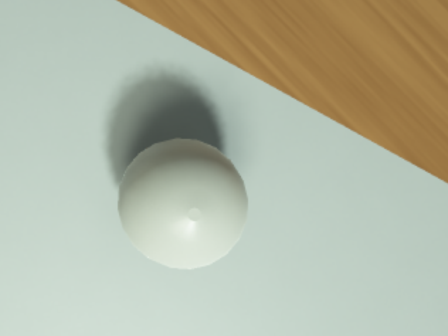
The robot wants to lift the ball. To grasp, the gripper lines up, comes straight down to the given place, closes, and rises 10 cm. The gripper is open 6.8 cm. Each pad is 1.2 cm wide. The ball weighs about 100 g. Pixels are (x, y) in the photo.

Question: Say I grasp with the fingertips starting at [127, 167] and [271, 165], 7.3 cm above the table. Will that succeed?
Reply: No
